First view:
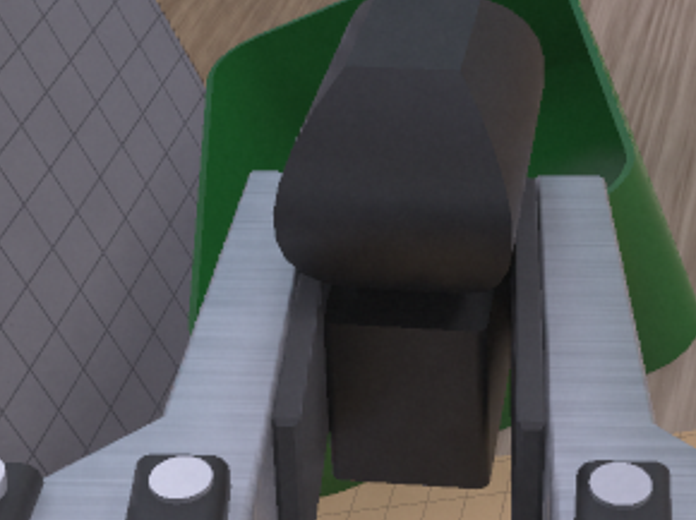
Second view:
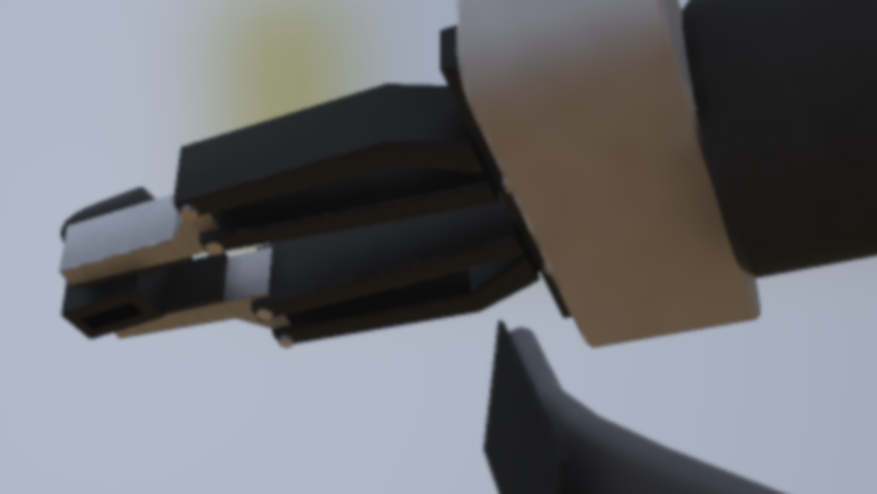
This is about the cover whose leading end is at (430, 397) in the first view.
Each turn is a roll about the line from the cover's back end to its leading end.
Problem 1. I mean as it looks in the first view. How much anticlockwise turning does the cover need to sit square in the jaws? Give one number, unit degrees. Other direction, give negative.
6
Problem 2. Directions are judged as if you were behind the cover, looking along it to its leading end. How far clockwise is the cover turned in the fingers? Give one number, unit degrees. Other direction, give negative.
6
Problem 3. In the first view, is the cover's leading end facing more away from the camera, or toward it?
Away
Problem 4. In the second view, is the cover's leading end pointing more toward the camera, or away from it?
Toward
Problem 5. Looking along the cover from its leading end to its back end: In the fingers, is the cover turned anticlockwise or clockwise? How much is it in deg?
Anticlockwise, 6°
